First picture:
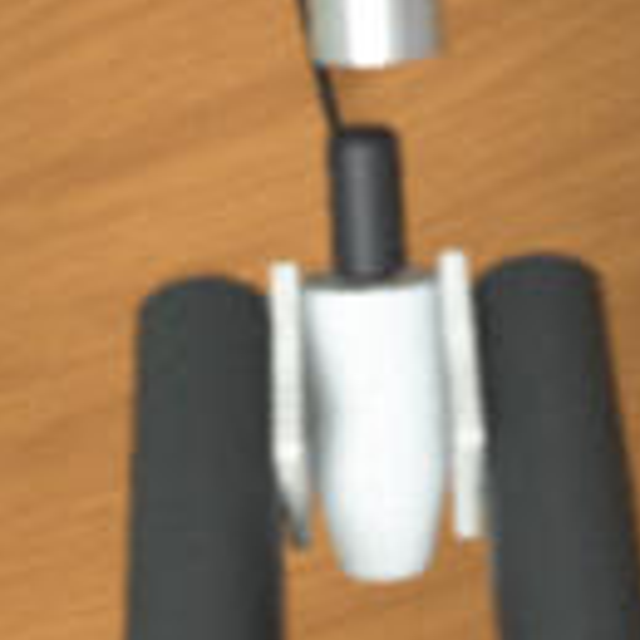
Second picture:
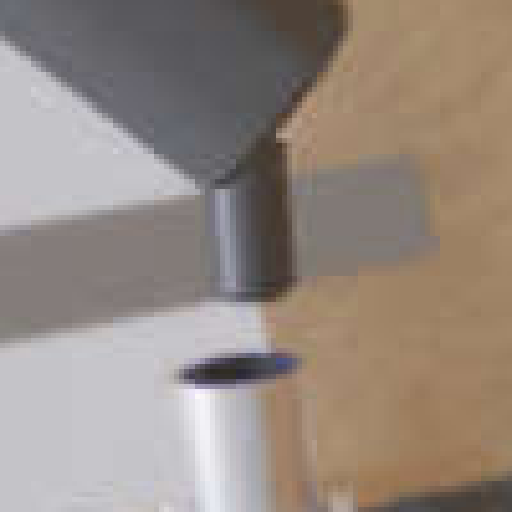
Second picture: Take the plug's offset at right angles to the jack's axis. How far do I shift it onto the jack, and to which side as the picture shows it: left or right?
2 mm to the left
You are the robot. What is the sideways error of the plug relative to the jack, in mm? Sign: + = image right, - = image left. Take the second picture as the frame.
+2 mm
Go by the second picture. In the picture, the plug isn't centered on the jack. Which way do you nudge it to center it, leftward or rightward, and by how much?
Leftward, 2 mm
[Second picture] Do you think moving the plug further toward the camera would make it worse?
Yes
